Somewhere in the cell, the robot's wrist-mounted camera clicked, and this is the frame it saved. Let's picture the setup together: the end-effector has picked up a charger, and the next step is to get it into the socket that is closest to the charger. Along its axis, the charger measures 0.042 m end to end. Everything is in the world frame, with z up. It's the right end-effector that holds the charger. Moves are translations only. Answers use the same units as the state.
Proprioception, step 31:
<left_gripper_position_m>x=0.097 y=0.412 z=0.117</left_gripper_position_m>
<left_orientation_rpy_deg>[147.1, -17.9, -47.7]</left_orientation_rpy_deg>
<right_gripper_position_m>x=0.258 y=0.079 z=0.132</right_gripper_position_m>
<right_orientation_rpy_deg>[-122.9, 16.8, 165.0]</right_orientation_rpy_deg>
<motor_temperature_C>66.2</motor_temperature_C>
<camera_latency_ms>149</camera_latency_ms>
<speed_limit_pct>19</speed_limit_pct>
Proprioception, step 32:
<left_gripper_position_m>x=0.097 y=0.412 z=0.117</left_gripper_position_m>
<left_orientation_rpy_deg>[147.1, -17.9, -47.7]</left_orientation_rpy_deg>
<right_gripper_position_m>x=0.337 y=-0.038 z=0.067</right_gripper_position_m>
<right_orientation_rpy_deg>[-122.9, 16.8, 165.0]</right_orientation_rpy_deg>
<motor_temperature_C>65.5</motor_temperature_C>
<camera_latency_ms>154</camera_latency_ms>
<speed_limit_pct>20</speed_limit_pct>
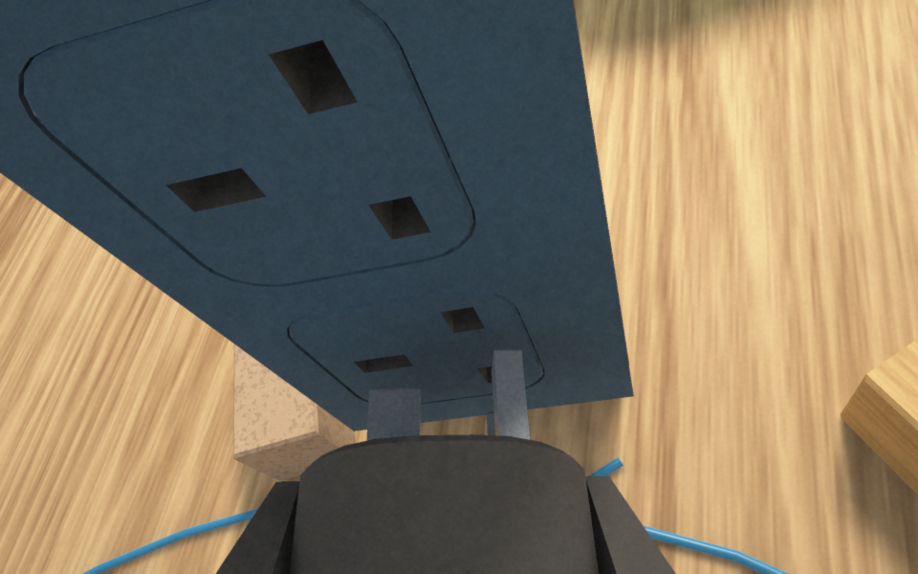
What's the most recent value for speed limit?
20%
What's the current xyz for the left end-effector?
x=0.097 y=0.412 z=0.117
